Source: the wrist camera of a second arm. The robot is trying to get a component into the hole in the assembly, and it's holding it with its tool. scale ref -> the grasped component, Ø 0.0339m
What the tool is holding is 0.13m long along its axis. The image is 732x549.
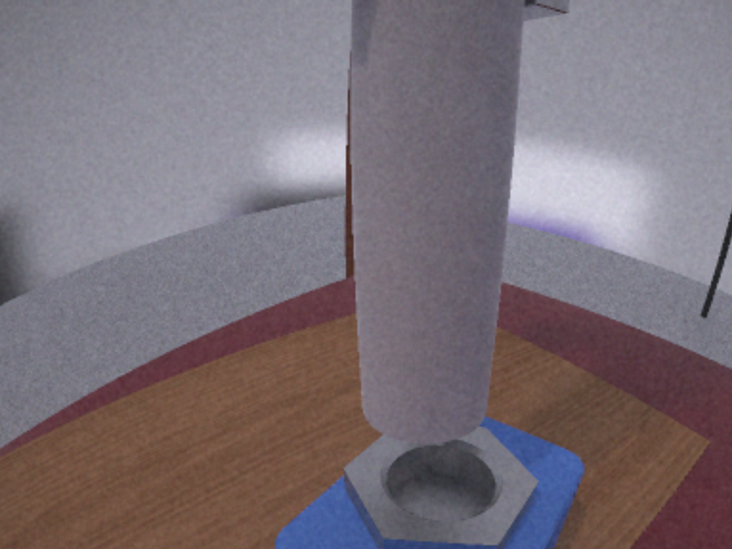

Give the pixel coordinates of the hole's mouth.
(442, 475)
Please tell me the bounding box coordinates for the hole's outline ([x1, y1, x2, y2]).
[386, 440, 496, 516]
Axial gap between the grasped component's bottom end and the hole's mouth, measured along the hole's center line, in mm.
25 mm
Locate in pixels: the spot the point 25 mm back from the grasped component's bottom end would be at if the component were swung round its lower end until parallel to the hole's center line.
(430, 320)
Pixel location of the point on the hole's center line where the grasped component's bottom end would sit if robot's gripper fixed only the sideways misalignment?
(449, 406)
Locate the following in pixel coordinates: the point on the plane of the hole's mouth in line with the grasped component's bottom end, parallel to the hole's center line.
(419, 472)
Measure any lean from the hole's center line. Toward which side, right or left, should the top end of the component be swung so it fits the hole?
right
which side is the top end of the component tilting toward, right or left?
left
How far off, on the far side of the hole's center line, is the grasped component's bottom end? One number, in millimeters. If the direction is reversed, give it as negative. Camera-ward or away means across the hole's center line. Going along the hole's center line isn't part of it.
0
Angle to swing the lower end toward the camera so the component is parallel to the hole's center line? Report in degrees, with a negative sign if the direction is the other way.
+1
